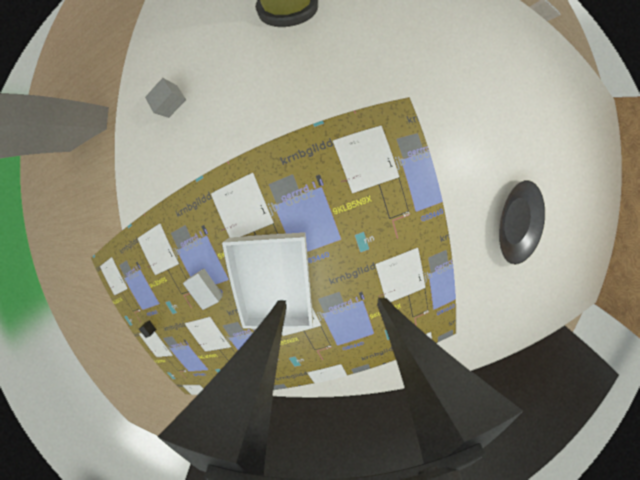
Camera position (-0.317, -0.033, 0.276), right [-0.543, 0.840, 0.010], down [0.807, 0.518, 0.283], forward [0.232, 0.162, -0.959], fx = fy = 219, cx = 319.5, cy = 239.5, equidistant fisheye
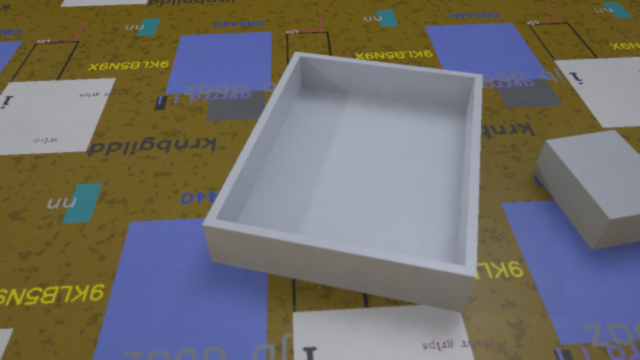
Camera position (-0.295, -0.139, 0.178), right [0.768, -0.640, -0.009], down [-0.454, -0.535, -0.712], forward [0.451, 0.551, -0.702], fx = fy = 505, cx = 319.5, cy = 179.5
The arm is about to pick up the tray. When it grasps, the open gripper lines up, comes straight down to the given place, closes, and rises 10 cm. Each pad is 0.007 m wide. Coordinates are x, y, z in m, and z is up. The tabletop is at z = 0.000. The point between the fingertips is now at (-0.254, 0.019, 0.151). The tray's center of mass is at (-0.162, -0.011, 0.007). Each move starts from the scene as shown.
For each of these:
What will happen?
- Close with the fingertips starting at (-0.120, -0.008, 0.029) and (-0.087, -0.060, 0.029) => The fingers miss it, and close on air.
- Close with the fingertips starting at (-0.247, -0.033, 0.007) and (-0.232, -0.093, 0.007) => The fingers miss it, and close on air.
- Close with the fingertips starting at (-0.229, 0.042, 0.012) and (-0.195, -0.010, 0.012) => It's held firmly, and lifts cleanly.
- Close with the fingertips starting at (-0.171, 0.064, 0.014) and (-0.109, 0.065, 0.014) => It slips out as the fingers close.
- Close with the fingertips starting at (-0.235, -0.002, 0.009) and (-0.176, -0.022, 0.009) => A finger hits the tray on the way in.
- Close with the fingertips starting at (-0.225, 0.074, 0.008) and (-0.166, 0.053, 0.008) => A finger hits the tray on the way in.
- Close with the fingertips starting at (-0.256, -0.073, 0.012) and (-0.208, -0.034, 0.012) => It's held firmly, and lifts cleanly.
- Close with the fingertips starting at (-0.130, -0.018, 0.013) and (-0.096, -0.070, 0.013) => A finger hits the plastic block on the way in.
